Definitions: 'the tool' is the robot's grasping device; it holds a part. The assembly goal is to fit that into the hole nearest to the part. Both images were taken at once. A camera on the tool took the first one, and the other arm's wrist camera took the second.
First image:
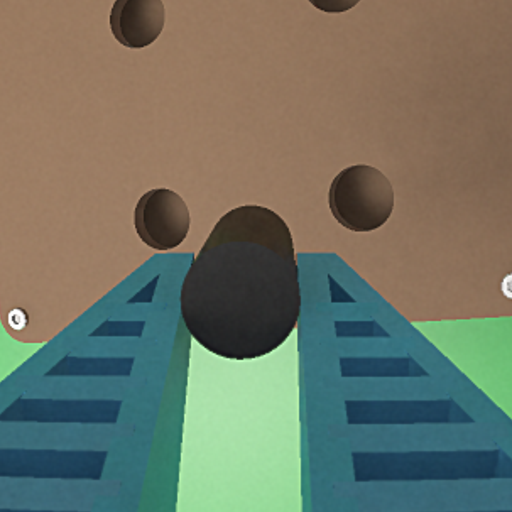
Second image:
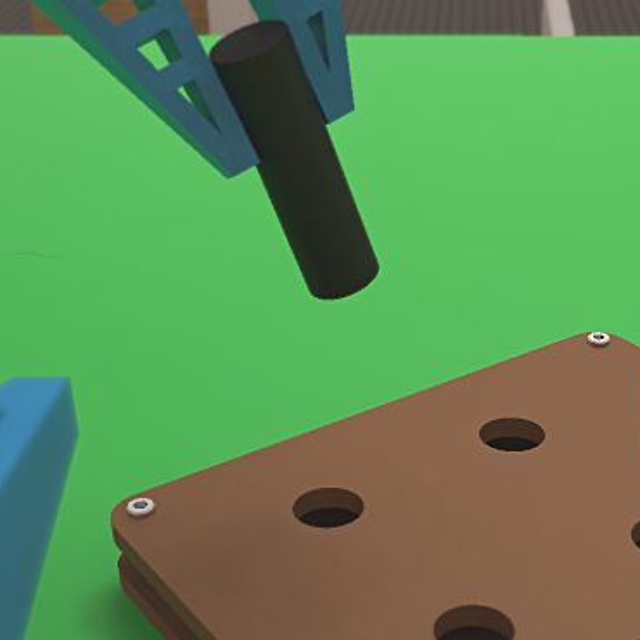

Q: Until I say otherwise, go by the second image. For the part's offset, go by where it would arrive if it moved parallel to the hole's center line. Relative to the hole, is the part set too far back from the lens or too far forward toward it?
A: Too far back from the lens, 6.5 mm.
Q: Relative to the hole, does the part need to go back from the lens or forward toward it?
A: Forward toward the lens, 6.5 mm.
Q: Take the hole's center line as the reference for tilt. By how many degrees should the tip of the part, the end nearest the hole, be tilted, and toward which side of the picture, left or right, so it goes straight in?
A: 17.1° to the left
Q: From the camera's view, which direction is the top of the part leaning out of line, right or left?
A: Left
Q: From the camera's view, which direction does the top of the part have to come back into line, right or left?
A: Right
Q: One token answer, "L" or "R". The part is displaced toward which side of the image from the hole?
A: R
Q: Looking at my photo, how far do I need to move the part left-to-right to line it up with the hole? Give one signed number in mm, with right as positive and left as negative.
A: -4.2 mm
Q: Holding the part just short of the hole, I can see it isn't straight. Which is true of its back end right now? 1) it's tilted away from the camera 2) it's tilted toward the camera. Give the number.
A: 2
